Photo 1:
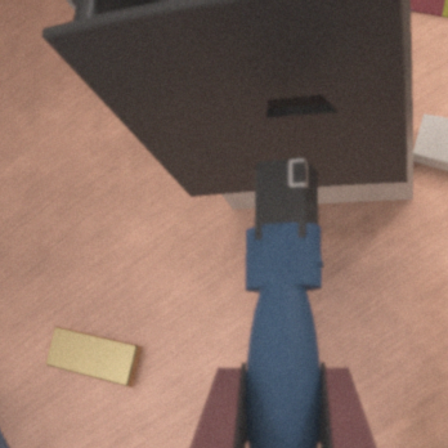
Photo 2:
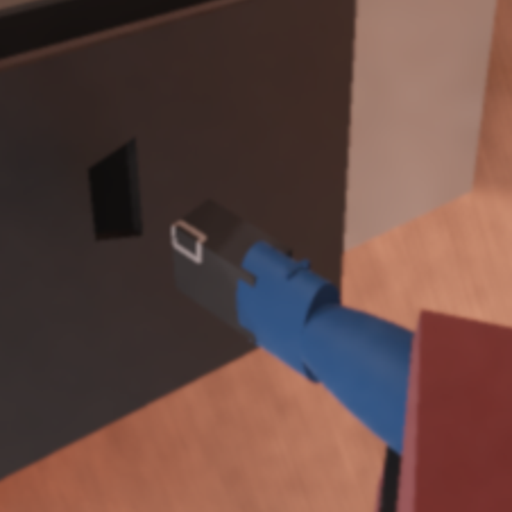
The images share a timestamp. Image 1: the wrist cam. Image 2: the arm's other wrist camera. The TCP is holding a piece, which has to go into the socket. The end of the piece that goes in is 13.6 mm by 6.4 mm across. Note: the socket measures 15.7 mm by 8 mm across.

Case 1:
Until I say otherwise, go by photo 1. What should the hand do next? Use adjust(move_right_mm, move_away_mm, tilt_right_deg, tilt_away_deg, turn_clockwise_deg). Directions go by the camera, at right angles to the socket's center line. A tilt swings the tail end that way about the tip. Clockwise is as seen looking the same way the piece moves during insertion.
adjust(3.3, -4.1, 0, 0, 0)
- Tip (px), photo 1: [283, 165]
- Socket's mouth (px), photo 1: [298, 106]
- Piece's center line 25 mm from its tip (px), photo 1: [283, 281]
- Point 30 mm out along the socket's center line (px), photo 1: [299, 241]
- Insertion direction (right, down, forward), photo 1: [0.00, -0.99, 0.14]
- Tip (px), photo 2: [191, 248]
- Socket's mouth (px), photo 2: [115, 196]
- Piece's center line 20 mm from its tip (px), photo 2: [288, 312]
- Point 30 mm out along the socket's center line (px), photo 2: [257, 289]
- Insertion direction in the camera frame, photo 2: [-0.71, -0.49, 0.51]
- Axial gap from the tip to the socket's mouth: 12 mm
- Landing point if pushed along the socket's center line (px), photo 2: [138, 213]
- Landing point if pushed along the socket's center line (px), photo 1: [283, 115]
